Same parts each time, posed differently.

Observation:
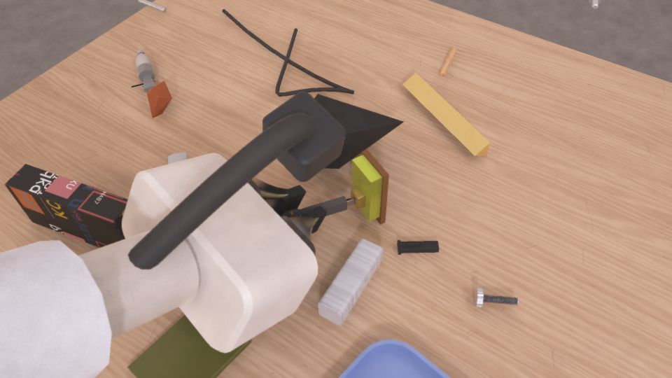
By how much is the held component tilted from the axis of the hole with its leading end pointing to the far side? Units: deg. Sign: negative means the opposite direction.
-6.7

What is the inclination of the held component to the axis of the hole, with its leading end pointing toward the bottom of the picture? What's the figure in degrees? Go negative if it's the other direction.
8.4

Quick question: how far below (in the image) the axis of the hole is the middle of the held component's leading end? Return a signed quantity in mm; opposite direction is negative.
0

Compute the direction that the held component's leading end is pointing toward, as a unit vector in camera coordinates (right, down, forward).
[0.94, -0.28, 0.18]

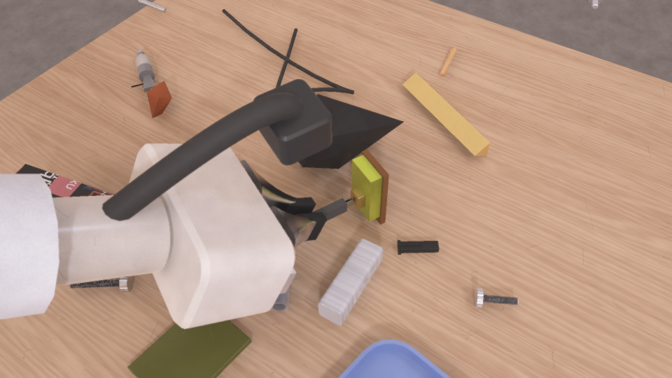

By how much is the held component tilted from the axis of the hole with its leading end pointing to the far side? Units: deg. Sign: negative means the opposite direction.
0.0

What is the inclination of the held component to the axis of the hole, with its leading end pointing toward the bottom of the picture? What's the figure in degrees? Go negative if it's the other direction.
0.0

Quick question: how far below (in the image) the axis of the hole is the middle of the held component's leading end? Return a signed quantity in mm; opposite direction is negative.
0

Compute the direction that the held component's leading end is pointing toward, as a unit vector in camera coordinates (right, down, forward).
[0.86, -0.40, 0.30]

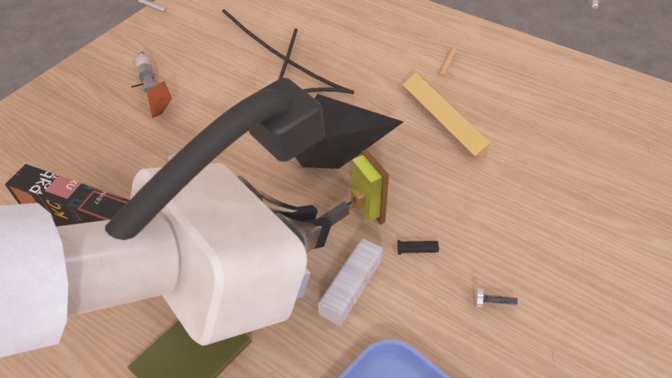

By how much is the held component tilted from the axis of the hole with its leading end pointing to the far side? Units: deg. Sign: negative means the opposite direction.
3.6

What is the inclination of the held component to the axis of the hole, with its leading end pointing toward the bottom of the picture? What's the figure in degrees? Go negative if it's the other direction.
-7.3

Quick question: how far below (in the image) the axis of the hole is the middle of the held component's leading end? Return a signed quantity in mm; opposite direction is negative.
2

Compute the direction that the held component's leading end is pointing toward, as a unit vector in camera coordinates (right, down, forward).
[0.79, -0.50, 0.37]

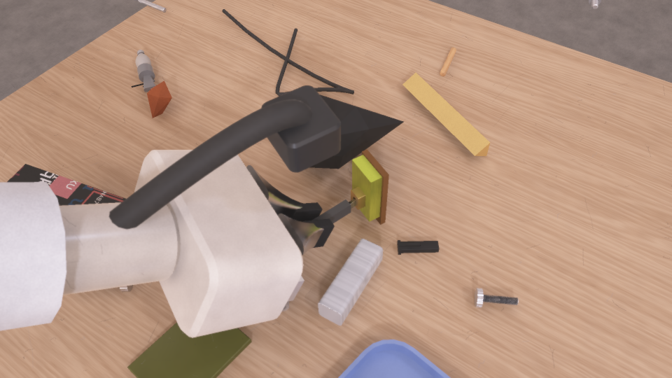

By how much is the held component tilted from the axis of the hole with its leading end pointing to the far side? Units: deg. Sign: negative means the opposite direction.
3.5

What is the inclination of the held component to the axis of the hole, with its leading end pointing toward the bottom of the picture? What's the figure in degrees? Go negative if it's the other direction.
-5.9

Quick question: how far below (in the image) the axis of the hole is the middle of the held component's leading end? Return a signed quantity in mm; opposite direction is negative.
1

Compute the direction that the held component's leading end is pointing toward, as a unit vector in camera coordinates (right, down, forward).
[0.80, -0.48, 0.36]

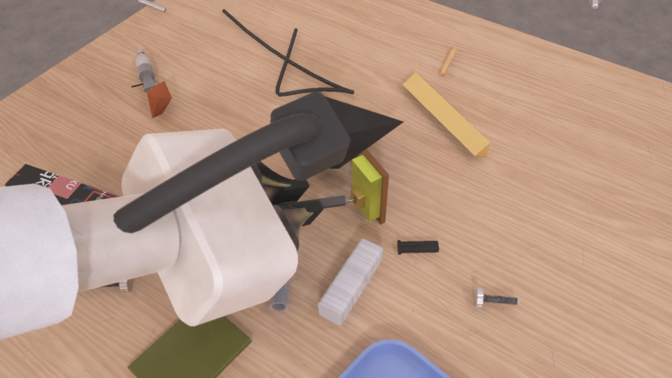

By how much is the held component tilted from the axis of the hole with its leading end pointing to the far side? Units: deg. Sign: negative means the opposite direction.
-12.0

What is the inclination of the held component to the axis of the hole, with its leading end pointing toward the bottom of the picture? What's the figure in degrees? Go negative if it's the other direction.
17.3

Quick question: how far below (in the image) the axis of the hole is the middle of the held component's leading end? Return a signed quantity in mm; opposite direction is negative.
-1

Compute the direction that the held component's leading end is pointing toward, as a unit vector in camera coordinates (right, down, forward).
[0.99, -0.14, 0.08]

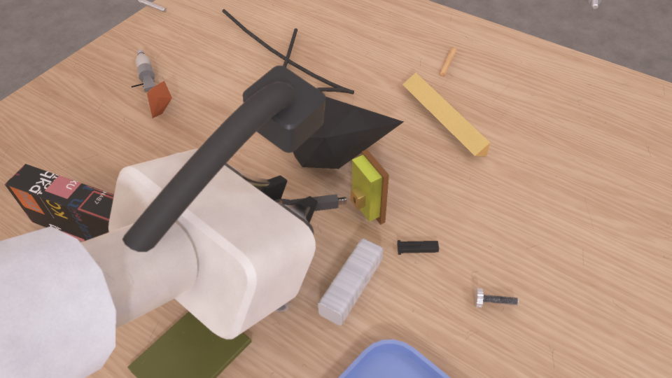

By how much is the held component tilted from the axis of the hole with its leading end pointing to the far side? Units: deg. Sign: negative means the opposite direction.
-11.8

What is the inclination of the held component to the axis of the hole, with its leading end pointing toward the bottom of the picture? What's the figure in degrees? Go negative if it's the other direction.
18.3

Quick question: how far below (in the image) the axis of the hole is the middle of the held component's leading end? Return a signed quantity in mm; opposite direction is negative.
-2

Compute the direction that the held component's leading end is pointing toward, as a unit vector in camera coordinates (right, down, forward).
[0.99, -0.12, 0.09]

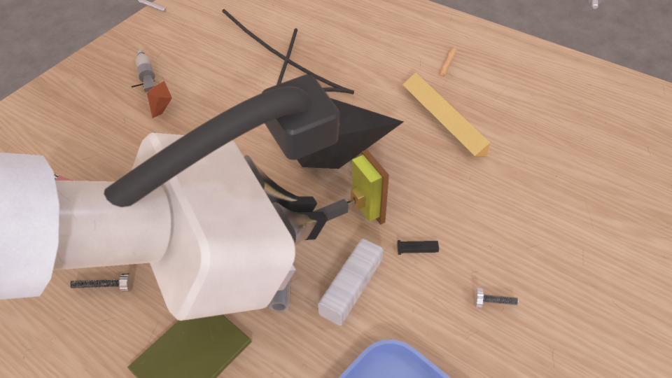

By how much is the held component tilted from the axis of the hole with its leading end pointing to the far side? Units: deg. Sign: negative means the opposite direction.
1.1

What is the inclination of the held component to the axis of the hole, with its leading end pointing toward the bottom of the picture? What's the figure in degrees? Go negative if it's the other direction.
2.8

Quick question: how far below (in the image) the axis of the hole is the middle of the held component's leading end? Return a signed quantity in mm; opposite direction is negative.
1

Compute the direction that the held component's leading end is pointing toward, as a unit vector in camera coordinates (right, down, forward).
[0.88, -0.35, 0.32]

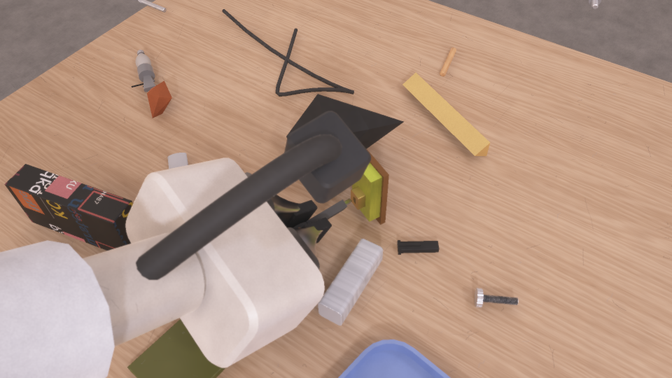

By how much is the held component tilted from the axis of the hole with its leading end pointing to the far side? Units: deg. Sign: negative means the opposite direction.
6.5

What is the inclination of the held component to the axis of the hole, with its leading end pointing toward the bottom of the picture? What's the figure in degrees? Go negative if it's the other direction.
-5.1

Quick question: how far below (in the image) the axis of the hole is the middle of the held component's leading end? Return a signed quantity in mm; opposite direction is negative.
-1

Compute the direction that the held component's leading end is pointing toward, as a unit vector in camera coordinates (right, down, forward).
[0.79, -0.46, 0.41]
